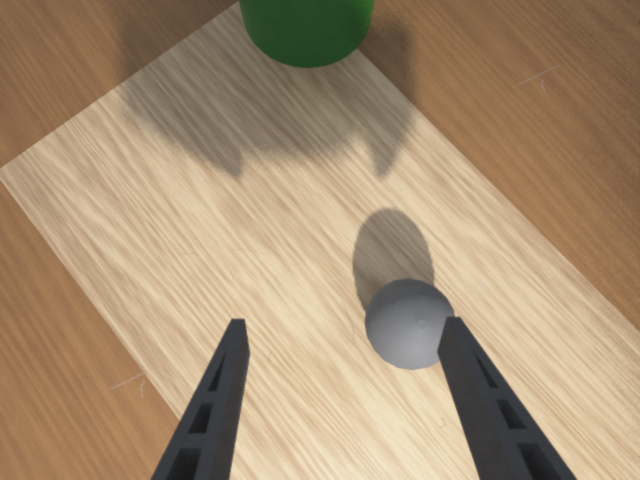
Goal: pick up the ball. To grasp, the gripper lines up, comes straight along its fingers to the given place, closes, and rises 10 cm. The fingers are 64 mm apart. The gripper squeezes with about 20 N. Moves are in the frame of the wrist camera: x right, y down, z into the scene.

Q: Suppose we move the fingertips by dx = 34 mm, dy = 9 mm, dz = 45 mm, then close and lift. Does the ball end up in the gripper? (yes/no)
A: yes
